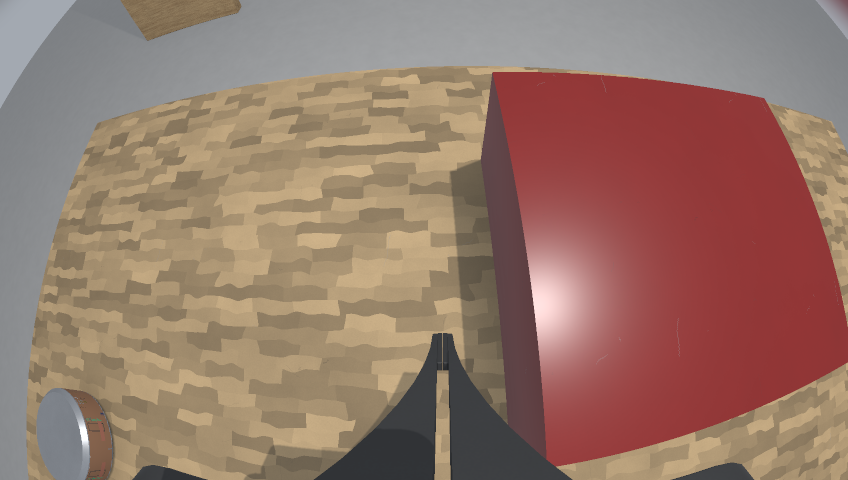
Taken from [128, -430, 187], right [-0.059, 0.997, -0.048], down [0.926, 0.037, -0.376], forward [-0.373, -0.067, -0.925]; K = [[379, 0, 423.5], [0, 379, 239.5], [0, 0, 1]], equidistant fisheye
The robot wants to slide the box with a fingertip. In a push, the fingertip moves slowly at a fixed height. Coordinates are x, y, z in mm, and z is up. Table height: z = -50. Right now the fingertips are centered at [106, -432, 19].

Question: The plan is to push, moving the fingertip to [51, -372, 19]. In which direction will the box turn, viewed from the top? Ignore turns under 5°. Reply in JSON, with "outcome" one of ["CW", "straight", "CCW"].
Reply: {"outcome": "CW"}

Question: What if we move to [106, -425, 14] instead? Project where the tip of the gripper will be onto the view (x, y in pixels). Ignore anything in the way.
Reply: [457, 338]

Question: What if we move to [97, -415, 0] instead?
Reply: [476, 325]

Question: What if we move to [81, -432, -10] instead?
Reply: [444, 296]

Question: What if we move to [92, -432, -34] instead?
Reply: [443, 324]

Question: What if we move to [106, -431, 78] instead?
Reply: [445, 310]

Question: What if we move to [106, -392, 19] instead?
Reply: [530, 338]

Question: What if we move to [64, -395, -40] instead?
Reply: [505, 283]
